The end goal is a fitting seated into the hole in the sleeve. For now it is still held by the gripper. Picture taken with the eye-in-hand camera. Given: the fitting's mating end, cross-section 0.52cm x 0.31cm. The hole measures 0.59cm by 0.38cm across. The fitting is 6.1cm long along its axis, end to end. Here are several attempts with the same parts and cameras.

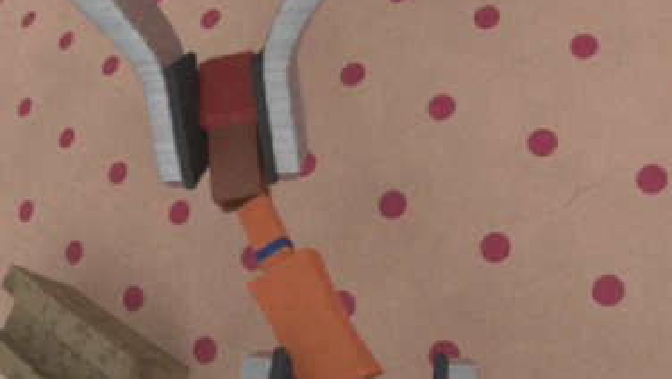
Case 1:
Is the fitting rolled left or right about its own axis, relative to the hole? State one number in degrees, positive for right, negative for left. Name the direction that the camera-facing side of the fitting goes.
-15
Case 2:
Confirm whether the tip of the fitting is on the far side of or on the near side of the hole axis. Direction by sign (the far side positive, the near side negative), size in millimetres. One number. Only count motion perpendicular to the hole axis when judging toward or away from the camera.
-4.3

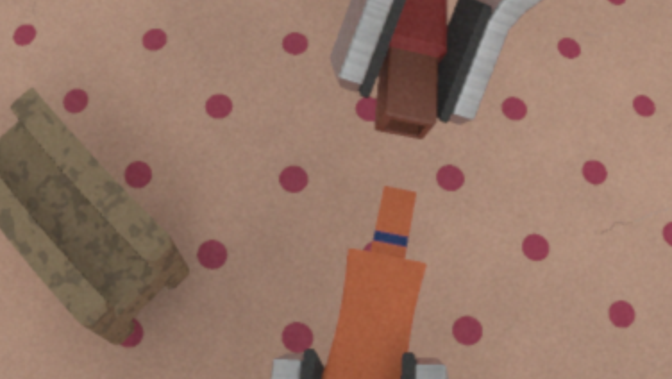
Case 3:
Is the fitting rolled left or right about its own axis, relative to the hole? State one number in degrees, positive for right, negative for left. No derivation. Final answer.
-14
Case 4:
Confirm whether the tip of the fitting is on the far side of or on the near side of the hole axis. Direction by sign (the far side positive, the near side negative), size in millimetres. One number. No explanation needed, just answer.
1.5

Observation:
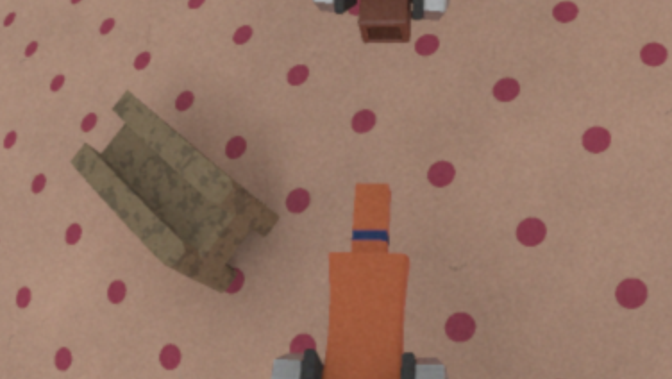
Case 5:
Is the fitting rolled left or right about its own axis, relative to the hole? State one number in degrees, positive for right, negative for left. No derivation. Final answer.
0
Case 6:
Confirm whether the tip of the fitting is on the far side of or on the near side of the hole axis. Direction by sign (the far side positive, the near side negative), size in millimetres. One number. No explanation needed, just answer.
0.0

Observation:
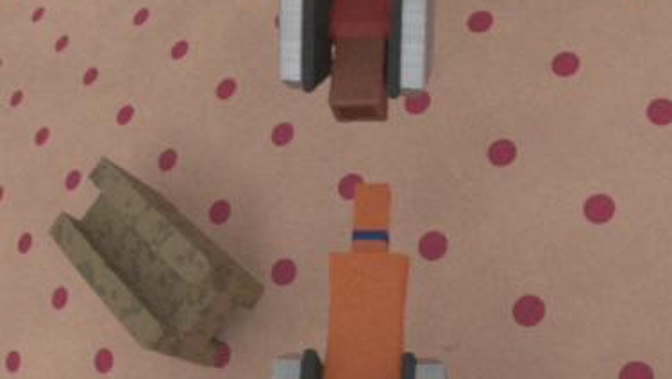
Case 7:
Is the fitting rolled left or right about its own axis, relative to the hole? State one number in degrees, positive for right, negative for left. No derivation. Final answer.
2
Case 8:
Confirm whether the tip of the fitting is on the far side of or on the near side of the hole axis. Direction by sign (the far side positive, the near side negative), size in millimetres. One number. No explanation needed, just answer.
2.2
